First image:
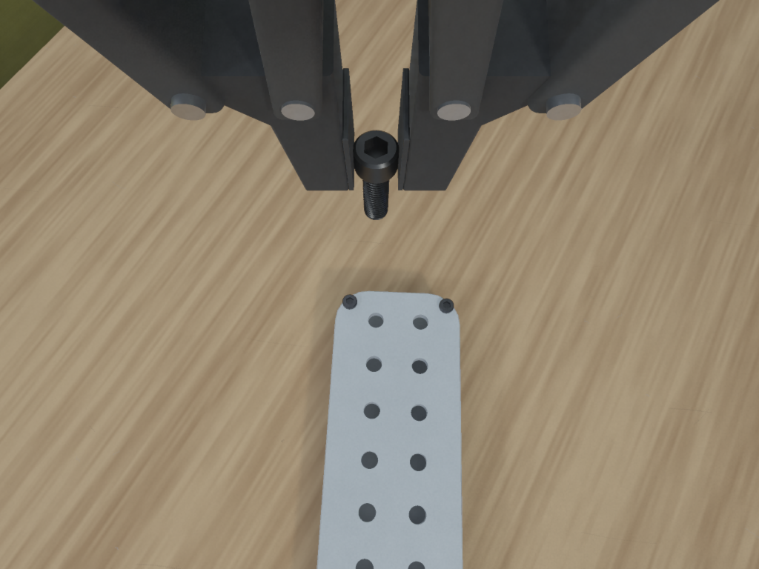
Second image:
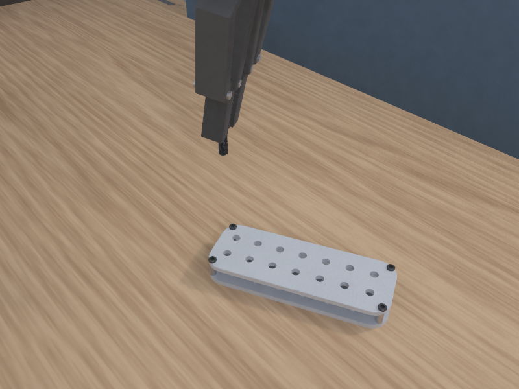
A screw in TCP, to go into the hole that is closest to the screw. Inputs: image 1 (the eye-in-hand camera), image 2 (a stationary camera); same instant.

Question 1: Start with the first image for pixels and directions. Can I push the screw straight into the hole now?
Yes. It's lined up and straight, so guide it straight in.
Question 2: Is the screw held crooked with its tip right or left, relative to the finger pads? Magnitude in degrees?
0°
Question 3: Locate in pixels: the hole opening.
(375, 320)
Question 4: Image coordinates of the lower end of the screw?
(376, 210)
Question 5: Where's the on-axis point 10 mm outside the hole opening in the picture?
(375, 312)
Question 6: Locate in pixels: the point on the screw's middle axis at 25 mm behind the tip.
(376, 148)
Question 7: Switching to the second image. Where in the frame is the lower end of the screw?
(223, 153)
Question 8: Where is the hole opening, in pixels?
(227, 253)
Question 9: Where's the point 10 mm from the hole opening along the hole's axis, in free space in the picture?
(226, 243)
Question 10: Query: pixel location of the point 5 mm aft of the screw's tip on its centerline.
(223, 146)
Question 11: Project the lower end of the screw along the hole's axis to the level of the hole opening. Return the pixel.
(227, 253)
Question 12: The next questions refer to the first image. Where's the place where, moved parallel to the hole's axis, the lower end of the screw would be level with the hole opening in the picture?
(376, 319)
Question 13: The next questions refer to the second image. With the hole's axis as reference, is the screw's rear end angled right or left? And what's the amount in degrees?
0°
